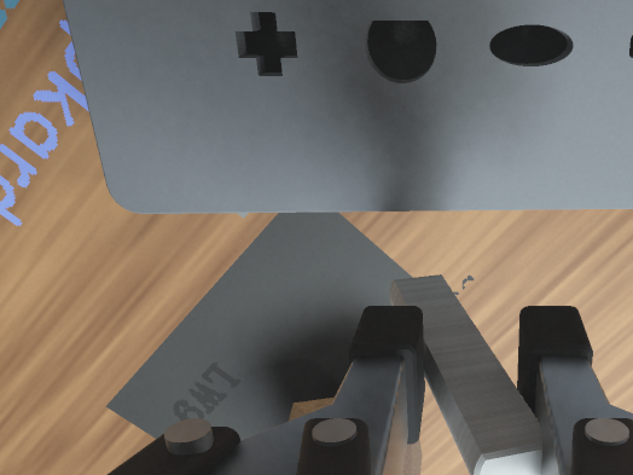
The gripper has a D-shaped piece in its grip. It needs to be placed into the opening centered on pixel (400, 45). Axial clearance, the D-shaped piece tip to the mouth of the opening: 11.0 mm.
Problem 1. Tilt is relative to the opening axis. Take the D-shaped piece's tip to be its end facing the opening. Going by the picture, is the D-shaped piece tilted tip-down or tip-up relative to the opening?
tip-up
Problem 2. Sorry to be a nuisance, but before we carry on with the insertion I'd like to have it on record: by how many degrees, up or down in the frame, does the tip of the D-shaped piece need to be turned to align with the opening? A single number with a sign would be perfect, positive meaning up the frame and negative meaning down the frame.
-3°
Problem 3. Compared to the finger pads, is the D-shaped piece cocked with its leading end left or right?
Left
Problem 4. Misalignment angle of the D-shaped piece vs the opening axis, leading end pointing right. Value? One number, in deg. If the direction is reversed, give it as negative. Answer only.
-14
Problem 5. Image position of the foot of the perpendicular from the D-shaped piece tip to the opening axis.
[398, 49]
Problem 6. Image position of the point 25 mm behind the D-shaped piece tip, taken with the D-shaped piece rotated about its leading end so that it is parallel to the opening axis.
[414, 349]
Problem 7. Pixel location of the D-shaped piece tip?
[417, 291]
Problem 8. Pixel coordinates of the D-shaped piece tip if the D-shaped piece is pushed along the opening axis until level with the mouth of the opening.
[418, 271]
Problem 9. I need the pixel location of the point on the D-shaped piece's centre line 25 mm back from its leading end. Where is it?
[452, 353]
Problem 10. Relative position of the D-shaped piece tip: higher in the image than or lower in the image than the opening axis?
Lower
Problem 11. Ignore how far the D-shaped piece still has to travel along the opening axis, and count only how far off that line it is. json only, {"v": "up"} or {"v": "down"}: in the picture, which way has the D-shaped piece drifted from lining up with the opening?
{"v": "down"}
